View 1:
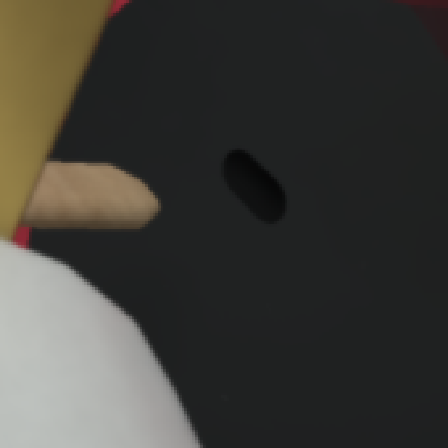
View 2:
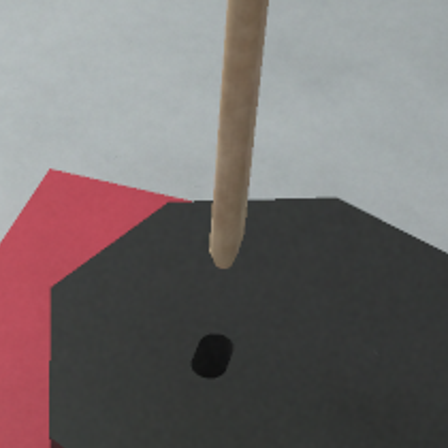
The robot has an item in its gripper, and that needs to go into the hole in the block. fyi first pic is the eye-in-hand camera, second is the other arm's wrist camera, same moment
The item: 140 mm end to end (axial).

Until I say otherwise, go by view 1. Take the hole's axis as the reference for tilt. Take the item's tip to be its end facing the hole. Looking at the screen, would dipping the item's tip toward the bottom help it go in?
No
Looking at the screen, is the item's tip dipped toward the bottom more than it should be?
Yes
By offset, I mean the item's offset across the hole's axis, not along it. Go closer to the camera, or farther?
Farther.
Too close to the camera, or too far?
Too close.
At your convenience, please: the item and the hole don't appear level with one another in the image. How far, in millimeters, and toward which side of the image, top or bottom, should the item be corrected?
Toward the top, 1 mm
